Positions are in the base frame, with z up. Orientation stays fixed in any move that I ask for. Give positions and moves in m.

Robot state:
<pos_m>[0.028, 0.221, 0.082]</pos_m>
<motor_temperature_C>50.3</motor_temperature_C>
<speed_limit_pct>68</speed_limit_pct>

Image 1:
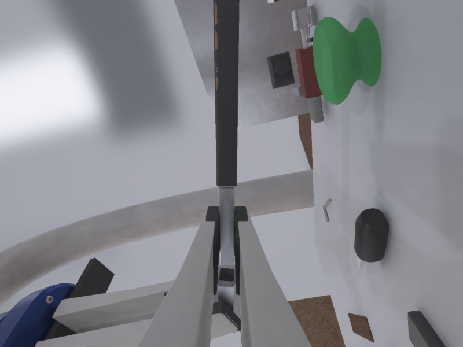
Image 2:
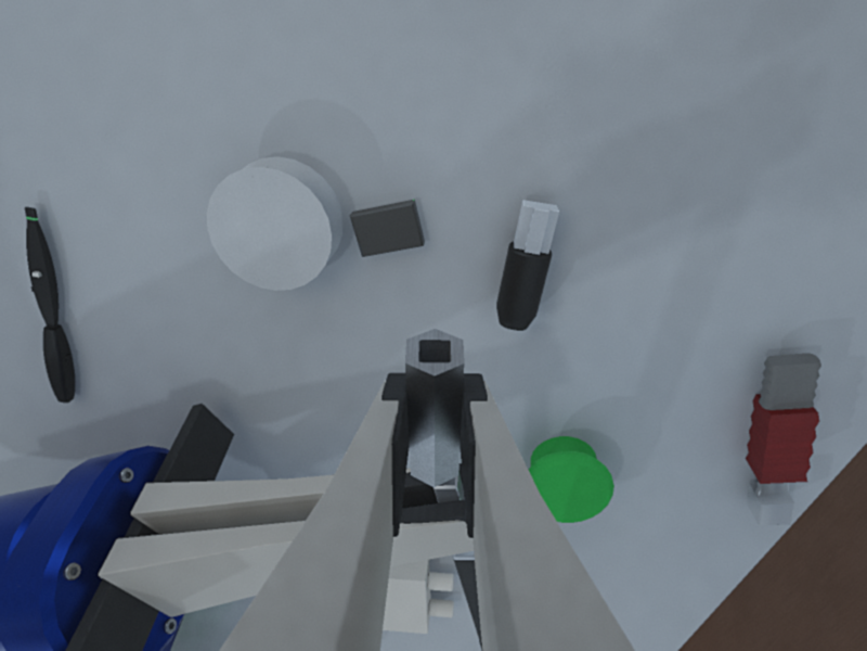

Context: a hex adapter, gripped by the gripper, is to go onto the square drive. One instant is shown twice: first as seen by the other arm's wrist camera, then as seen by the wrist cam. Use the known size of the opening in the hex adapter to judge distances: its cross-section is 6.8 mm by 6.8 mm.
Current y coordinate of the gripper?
0.221
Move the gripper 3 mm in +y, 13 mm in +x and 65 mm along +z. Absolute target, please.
[0.041, 0.224, 0.147]
